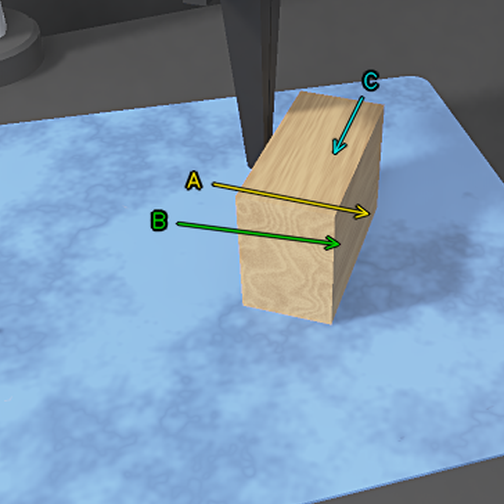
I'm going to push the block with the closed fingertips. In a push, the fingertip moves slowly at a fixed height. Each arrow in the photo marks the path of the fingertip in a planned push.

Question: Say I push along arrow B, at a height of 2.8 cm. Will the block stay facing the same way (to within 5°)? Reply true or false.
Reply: false
